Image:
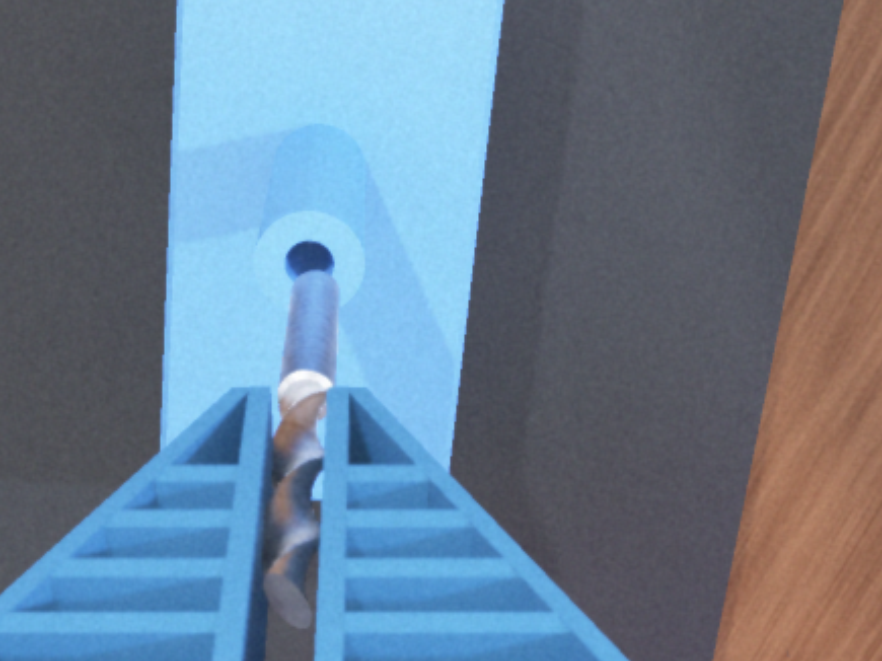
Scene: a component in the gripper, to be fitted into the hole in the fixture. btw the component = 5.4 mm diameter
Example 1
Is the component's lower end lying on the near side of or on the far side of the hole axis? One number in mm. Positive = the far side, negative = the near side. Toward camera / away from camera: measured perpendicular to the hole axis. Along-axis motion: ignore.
1.1
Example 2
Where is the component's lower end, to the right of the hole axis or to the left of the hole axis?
right
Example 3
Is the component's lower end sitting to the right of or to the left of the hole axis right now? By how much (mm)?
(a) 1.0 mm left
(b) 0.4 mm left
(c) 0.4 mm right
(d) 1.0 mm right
d
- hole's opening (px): (309,264)
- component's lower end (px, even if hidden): (315,291)
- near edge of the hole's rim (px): (311,240)
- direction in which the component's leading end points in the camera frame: [0.00, -0.38, 0.93]
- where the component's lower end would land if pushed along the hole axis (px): (317,273)
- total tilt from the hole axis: 0°
